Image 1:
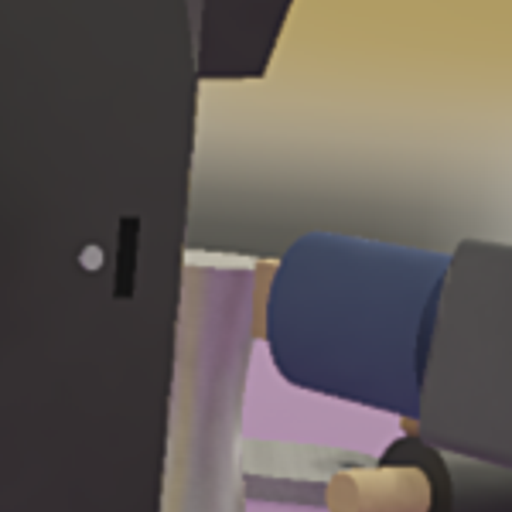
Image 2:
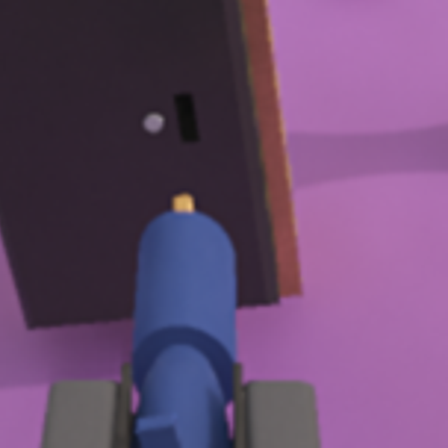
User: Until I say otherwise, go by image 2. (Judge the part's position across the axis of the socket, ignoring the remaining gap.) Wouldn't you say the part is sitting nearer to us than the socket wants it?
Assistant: No
